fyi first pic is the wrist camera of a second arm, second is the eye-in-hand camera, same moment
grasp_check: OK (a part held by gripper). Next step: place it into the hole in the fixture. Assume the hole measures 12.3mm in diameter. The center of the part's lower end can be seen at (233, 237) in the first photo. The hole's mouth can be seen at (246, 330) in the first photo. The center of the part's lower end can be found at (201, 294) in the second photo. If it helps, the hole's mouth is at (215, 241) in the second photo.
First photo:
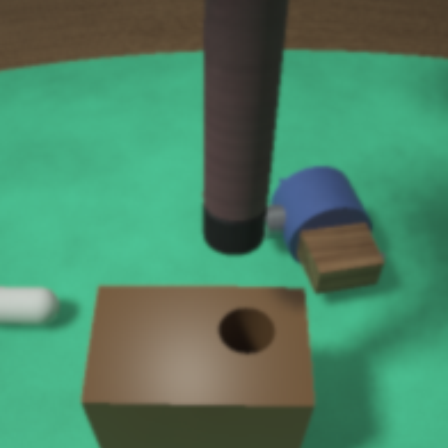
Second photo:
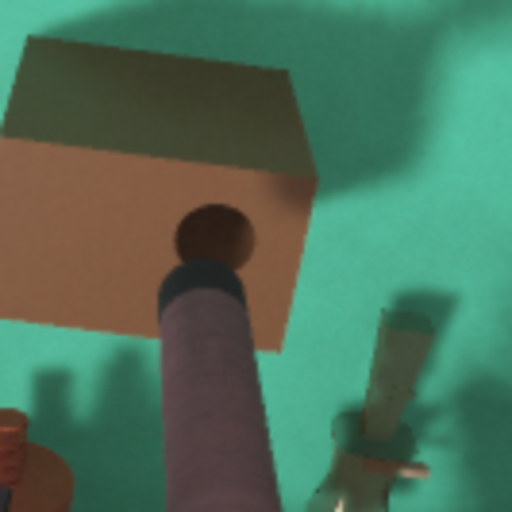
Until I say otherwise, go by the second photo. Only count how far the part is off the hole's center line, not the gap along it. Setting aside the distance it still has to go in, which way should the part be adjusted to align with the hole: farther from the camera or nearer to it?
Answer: Farther

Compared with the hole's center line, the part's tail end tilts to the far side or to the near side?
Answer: near side

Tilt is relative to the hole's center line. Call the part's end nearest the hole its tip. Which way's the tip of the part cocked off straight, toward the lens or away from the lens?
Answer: Away
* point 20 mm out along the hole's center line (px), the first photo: (251, 270)
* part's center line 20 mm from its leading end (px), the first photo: (238, 152)
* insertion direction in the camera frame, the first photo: [-0.02, 0.50, 0.87]
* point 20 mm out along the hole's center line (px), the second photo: (221, 307)
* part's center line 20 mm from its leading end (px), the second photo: (209, 370)
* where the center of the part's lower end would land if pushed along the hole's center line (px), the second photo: (195, 213)
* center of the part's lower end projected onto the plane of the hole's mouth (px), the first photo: (230, 314)
